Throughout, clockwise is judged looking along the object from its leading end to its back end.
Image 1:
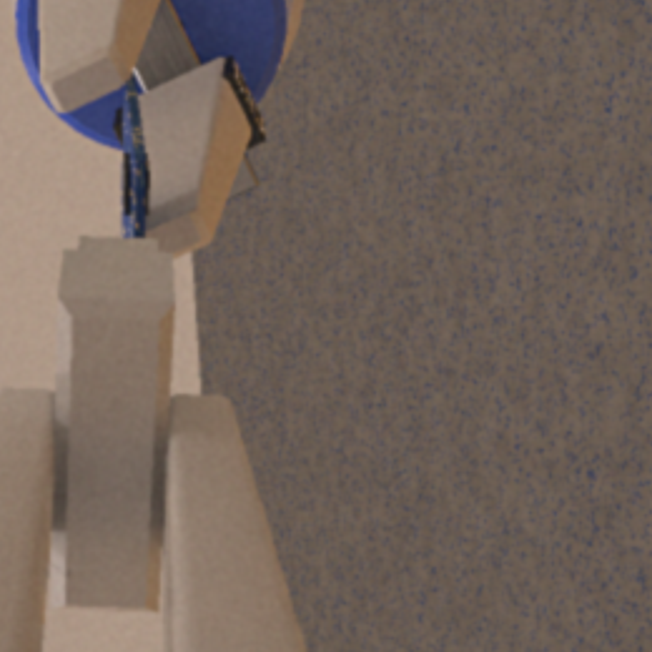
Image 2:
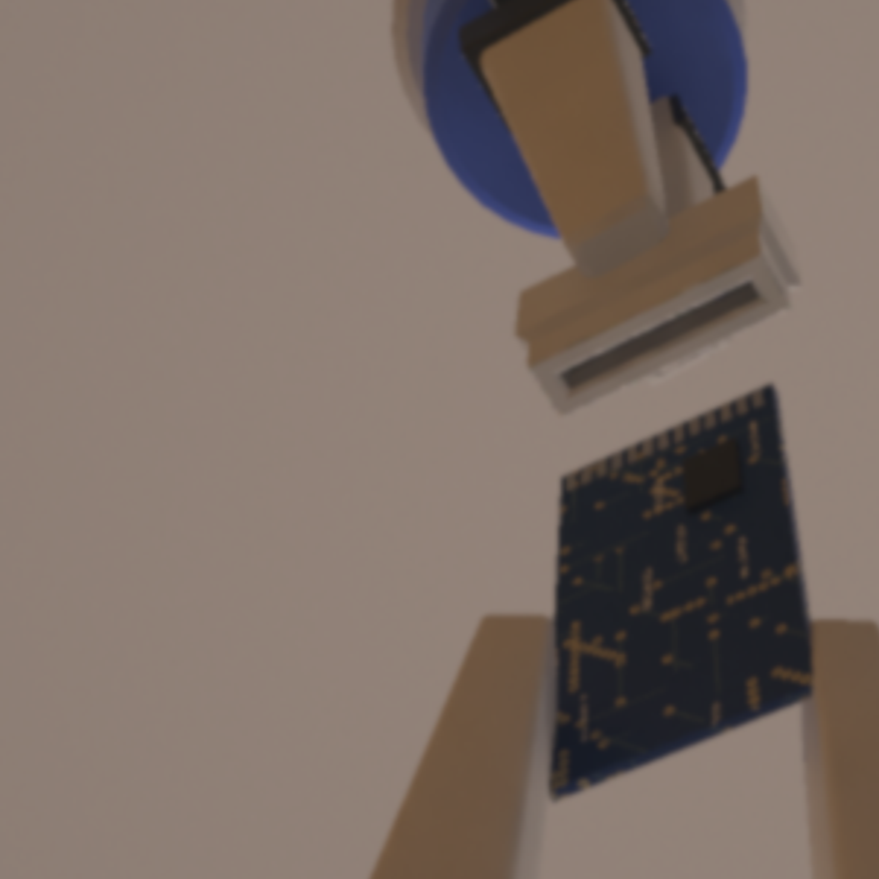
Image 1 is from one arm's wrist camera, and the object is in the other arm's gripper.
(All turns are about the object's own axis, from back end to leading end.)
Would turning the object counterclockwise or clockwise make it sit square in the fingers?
Counterclockwise
